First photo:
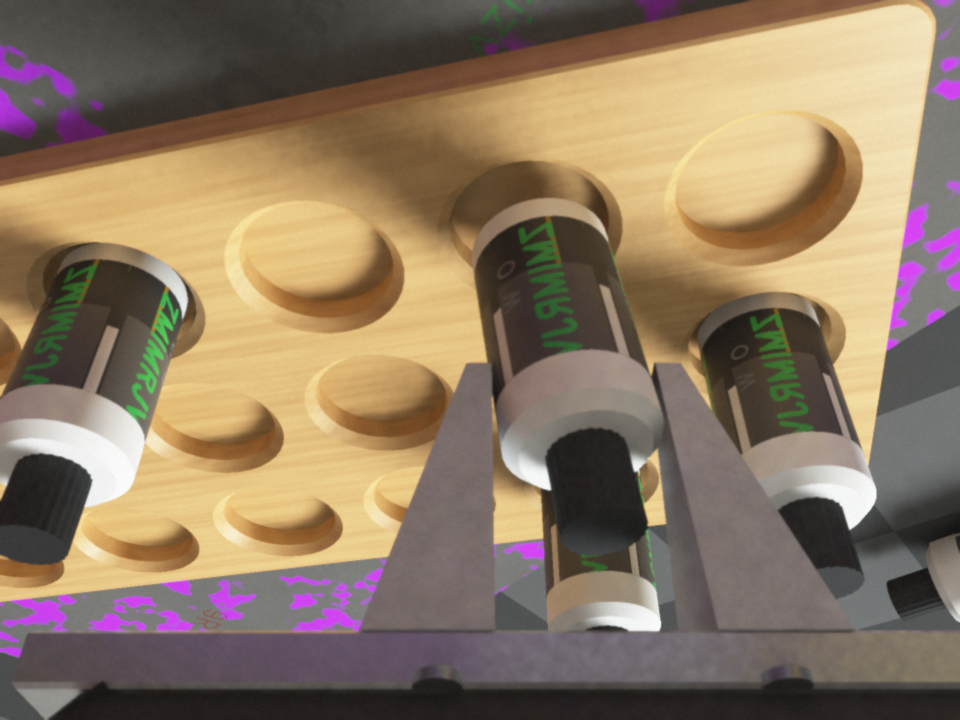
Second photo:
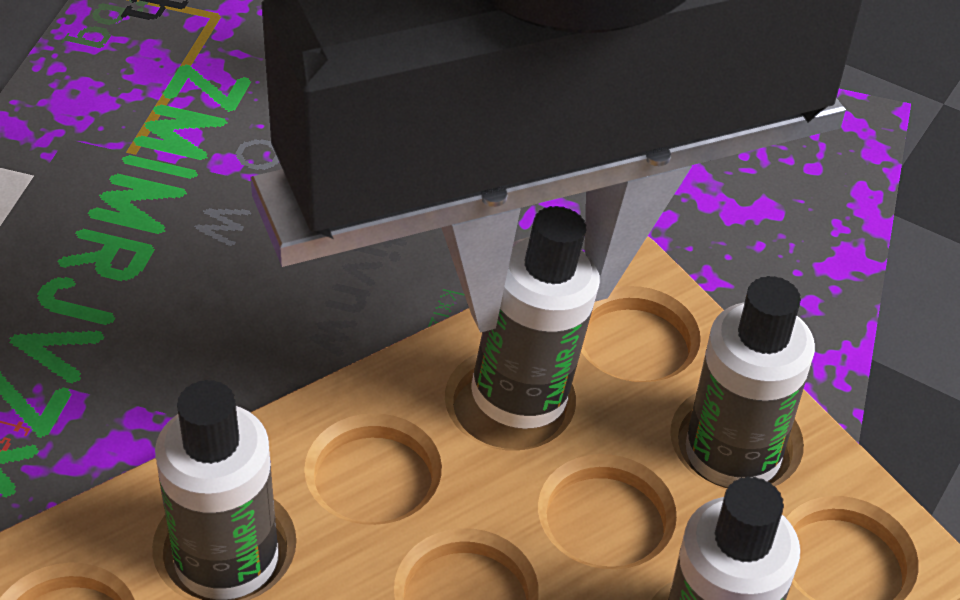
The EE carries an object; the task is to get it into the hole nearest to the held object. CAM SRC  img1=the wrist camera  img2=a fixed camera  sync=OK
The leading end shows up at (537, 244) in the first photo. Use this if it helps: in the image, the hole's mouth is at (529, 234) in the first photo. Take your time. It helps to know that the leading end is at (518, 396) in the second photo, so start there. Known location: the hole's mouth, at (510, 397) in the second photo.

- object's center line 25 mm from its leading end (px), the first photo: (564, 358)
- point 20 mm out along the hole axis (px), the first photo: (534, 323)
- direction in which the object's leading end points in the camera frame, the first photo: [-0.11, -0.74, 0.66]
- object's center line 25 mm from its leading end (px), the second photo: (536, 321)
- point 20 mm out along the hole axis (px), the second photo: (515, 340)
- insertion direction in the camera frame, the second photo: [-0.04, 0.67, 0.74]
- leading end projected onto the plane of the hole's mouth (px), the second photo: (517, 399)
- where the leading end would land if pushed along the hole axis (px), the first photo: (537, 240)

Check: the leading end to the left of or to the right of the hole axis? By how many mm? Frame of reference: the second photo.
1.7 mm right

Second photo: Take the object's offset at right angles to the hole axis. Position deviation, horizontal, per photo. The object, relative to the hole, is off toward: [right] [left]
Right

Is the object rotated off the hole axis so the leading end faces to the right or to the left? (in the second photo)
left

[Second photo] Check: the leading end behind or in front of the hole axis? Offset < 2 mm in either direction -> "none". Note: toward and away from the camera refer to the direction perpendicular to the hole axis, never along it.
none

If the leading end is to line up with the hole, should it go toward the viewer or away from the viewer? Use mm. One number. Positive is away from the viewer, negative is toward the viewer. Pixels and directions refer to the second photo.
0.5

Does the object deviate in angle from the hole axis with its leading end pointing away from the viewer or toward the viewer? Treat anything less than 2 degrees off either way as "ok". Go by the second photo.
toward

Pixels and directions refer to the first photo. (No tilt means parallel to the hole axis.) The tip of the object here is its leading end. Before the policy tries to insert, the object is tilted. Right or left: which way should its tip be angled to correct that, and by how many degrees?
Right, 6 degrees

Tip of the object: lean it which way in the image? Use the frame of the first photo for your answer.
Right
